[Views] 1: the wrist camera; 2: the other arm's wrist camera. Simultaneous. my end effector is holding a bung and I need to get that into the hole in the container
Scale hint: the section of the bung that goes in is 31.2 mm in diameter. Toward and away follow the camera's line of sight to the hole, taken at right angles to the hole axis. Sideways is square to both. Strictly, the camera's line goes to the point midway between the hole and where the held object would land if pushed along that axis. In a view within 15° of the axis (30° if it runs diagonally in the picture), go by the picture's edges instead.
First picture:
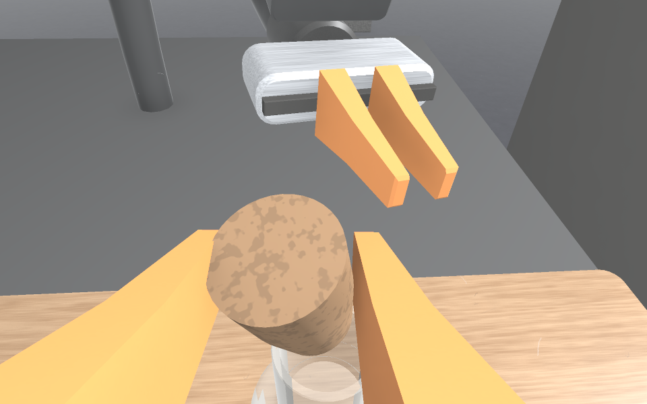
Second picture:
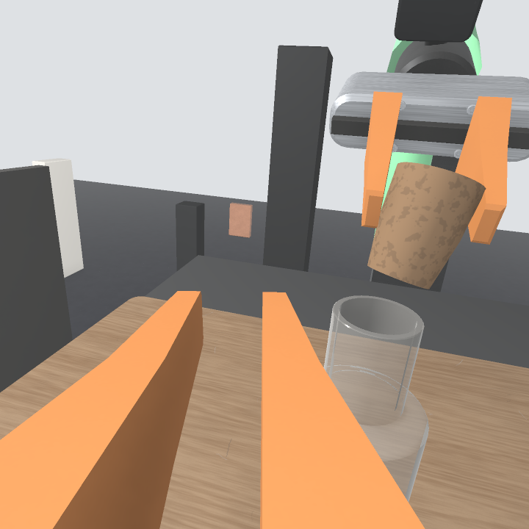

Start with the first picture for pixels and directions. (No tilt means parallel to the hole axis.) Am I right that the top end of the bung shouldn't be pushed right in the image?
No

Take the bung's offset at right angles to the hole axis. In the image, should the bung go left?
No

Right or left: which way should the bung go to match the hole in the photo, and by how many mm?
Right, 4.7 mm

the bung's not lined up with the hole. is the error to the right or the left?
to the left

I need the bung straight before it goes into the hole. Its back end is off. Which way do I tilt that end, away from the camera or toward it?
Away from the camera.
